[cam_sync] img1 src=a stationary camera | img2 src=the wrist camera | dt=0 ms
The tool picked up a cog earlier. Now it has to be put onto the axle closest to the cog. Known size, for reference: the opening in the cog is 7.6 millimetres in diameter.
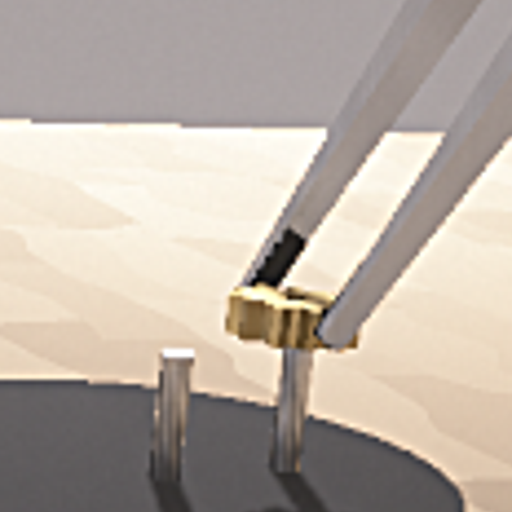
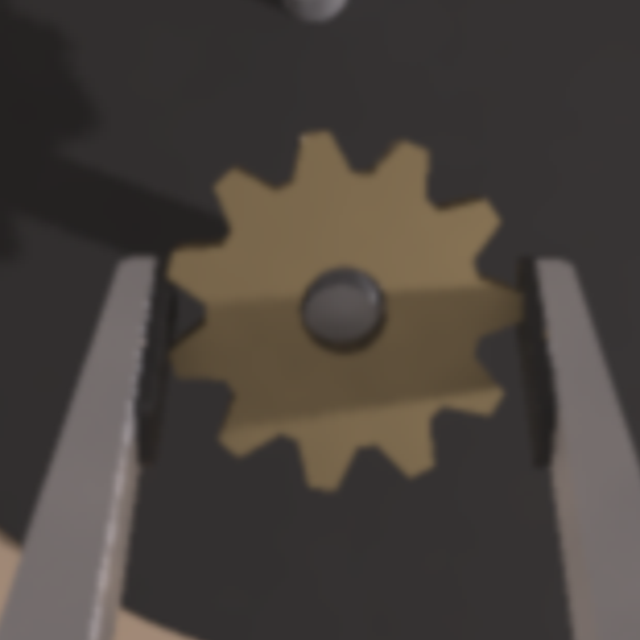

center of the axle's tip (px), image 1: (299, 346)
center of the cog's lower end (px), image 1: (290, 338)
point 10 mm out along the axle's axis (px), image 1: (304, 303)
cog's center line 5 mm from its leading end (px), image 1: (293, 316)
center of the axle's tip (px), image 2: (341, 324)
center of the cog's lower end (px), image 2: (340, 299)
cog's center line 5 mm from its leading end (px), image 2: (342, 305)
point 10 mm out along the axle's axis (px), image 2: (340, 336)
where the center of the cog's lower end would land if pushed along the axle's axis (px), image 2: (340, 297)
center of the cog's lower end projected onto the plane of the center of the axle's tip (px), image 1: (289, 346)
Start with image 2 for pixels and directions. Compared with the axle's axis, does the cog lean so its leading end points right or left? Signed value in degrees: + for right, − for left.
-2
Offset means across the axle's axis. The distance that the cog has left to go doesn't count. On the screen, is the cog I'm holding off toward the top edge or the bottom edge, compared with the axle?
top
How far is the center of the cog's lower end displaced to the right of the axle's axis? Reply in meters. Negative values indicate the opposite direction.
0.000
